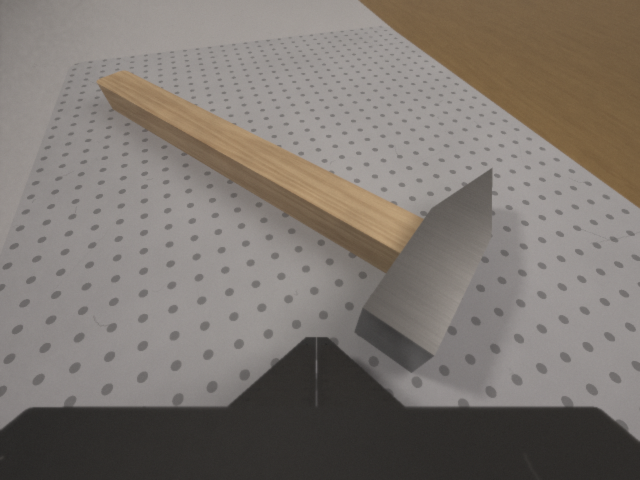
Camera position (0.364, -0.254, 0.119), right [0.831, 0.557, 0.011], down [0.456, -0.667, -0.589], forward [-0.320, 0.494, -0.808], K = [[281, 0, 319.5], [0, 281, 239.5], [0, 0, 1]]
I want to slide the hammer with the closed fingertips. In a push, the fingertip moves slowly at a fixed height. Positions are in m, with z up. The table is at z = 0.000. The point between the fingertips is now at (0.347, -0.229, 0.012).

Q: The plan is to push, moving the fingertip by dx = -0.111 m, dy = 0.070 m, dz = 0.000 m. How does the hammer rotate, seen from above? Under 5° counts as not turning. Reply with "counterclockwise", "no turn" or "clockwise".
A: clockwise

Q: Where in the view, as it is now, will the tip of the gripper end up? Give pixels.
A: (231, 145)

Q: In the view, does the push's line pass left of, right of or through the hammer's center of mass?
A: Left of it
